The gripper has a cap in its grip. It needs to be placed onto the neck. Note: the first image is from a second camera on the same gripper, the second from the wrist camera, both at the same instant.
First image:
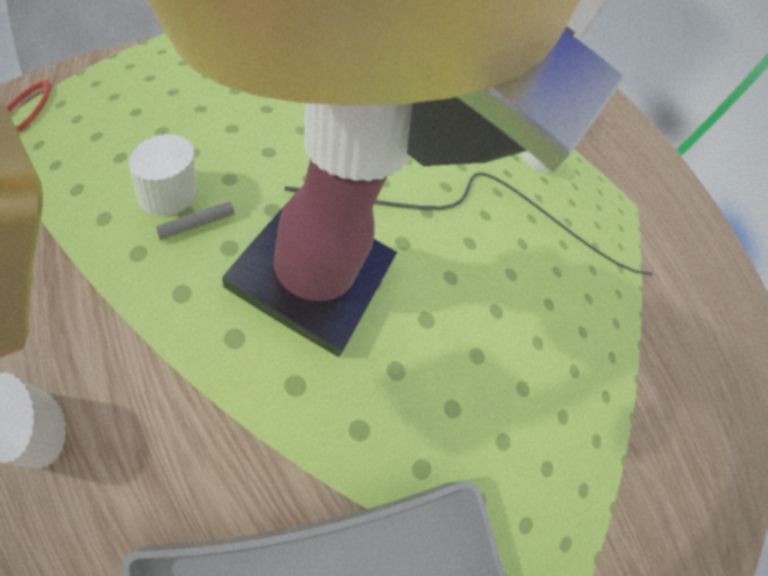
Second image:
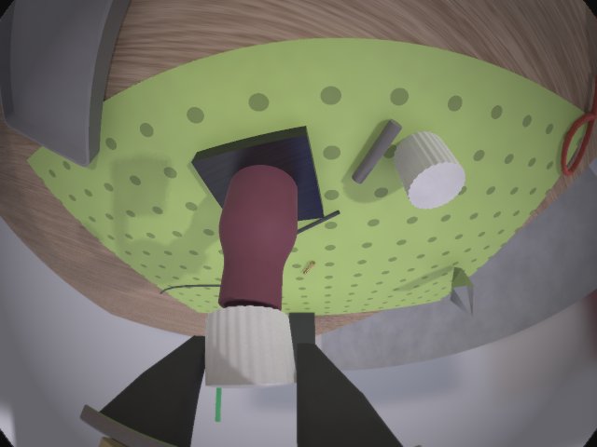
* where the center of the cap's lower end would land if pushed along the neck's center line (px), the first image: (353,157)
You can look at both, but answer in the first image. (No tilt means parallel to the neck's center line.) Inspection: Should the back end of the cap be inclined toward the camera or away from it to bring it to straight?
The back end should be inclined 2° away from the camera.
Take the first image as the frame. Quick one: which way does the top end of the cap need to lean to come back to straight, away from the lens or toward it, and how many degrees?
Away from the lens, 2°
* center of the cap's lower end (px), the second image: (247,321)
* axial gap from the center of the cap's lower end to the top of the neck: 5.2 mm
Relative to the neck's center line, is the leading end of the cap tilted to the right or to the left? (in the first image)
right
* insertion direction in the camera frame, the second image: [0.00, -0.80, 0.60]
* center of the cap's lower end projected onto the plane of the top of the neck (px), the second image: (248,308)
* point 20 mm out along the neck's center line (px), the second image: (245,360)
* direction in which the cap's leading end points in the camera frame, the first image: [-0.15, 0.49, 0.86]
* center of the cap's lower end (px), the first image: (358,144)
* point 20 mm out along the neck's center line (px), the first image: (372,102)
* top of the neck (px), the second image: (249,308)
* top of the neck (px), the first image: (352,156)
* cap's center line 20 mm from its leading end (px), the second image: (250,373)
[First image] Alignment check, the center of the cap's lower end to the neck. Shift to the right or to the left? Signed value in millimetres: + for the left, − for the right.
0.4
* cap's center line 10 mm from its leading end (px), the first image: (362,116)
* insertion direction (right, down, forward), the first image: [-0.32, 0.47, 0.82]
